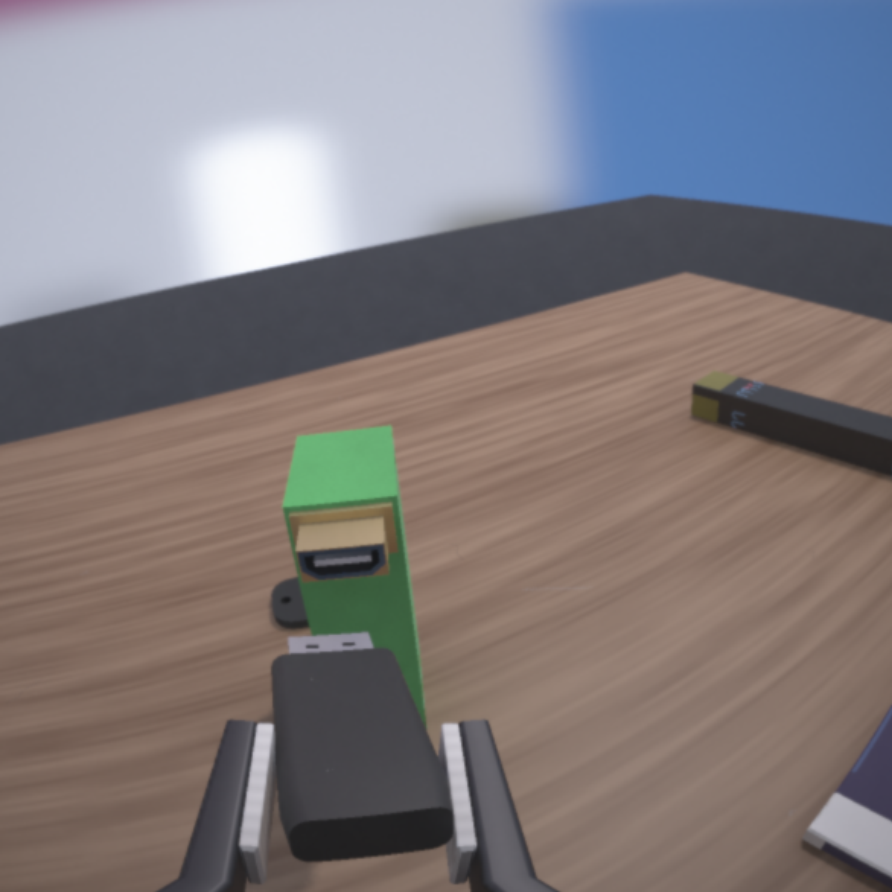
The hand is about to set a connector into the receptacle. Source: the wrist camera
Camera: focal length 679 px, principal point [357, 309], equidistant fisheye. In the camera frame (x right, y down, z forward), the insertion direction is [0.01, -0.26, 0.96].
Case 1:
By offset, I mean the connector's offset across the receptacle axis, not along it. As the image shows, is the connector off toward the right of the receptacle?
No
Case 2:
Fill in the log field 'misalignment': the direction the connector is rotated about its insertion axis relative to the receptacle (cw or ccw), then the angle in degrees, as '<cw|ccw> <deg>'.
cw 8
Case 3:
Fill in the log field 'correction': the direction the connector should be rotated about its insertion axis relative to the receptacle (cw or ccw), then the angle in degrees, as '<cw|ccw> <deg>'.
ccw 8
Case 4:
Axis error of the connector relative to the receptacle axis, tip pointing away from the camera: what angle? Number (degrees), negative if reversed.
+16
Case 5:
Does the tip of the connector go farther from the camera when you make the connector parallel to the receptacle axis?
no
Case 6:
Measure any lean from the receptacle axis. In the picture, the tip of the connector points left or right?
left
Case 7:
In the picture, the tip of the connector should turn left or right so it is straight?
right
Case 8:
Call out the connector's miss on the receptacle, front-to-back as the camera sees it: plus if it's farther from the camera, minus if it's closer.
+4.2 mm
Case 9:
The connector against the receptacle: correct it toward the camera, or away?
toward the camera
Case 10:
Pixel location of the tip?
[328, 645]
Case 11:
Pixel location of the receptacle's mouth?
[342, 563]
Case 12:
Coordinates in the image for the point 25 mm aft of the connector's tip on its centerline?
[345, 722]
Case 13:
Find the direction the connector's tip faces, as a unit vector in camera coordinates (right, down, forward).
[-0.14, 0.01, 0.99]
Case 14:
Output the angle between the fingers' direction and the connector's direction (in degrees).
17
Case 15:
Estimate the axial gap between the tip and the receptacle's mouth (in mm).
19.6
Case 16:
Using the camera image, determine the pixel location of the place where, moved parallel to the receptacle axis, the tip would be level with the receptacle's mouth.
[333, 579]
